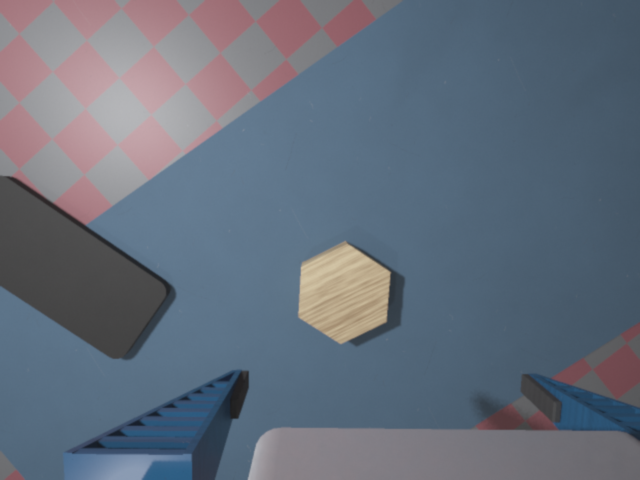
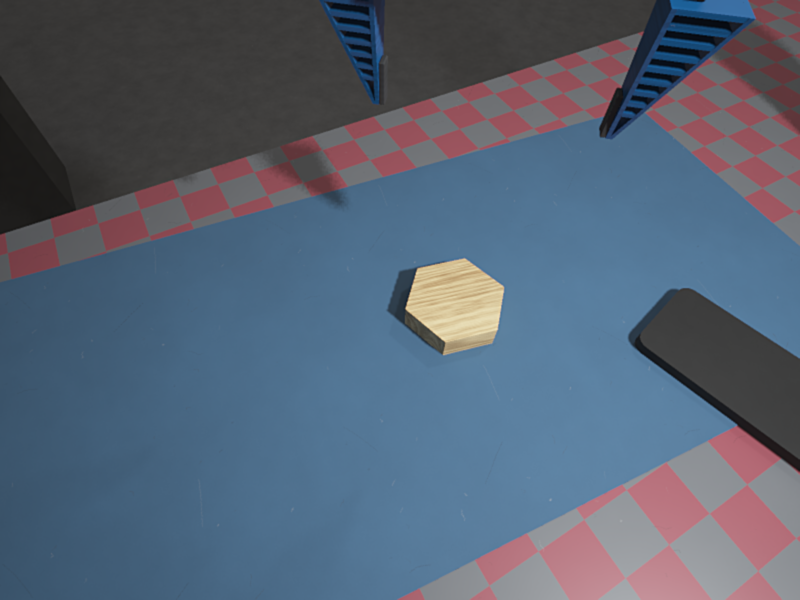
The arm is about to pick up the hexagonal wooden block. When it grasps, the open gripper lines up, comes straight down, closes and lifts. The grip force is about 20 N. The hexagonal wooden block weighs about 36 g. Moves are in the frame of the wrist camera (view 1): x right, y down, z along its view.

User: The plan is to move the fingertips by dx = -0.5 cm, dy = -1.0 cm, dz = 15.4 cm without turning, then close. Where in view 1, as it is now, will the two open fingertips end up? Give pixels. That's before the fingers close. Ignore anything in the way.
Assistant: (281, 288) and (405, 290)

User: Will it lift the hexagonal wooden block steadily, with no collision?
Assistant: Yes
